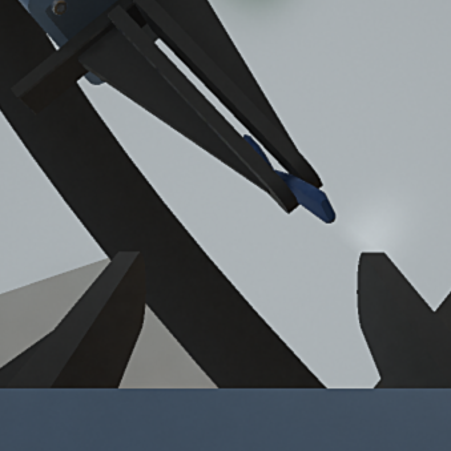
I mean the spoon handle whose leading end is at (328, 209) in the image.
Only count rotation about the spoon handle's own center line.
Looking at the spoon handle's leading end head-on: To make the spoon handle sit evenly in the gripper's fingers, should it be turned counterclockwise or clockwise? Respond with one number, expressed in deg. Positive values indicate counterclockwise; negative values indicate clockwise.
11.6

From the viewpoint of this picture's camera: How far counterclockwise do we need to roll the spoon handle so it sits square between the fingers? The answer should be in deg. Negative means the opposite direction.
11.6

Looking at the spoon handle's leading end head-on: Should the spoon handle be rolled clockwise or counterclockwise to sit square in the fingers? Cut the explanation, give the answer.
Counterclockwise
